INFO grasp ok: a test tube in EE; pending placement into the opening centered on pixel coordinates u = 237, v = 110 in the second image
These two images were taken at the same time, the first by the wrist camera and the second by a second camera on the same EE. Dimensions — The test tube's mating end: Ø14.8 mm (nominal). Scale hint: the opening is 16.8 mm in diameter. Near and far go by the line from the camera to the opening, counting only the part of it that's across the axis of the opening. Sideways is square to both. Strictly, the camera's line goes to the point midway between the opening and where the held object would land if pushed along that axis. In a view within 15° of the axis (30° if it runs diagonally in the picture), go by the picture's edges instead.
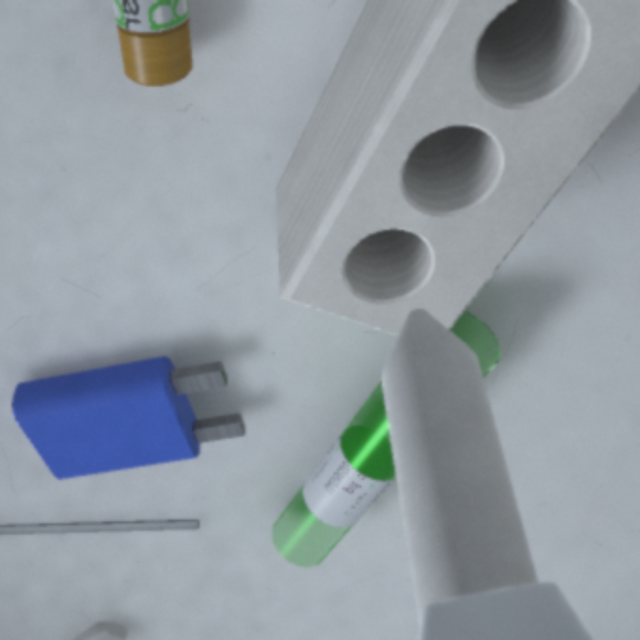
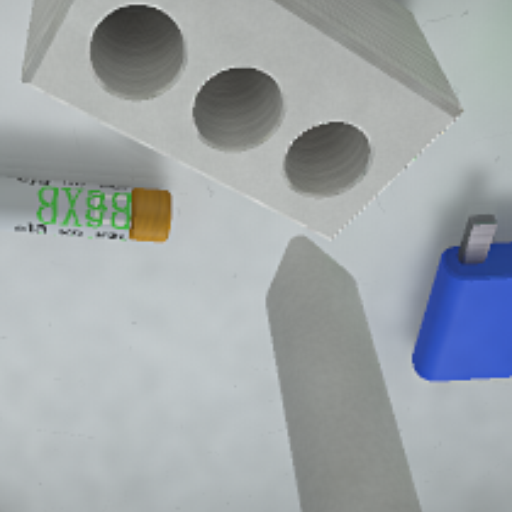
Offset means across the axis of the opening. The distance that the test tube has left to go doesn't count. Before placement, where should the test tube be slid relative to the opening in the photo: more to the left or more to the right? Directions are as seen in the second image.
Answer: It should be slid more to the left.
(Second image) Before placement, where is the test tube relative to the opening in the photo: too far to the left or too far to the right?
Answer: It's too far to the right.
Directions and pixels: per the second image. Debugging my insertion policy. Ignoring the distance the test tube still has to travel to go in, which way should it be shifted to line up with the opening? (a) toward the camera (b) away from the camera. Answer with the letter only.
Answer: a
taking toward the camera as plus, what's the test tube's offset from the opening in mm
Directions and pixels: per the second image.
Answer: -11.6 mm
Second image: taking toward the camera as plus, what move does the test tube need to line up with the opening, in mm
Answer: +11.6 mm
